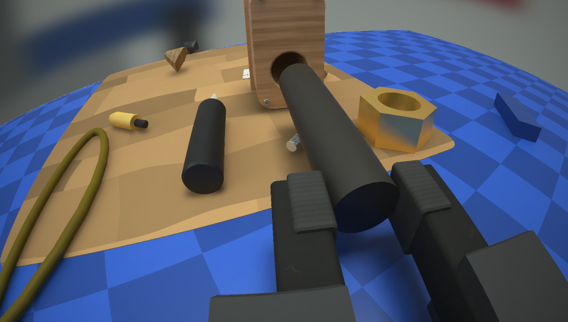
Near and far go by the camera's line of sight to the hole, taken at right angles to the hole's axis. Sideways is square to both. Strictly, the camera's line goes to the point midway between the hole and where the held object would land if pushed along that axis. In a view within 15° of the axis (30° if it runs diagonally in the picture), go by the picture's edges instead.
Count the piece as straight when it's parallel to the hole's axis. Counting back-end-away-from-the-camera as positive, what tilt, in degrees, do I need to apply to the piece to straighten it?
-2 degrees

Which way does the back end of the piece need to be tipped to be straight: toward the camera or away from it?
The back end needs to be tipped toward the camera.
